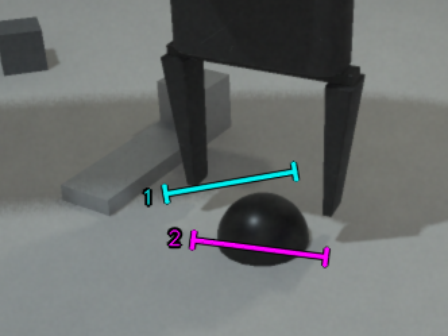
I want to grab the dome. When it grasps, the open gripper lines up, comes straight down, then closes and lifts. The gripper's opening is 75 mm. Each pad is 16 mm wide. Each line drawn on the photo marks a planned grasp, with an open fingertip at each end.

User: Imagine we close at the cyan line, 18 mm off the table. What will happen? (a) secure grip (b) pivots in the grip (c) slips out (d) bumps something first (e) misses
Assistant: e
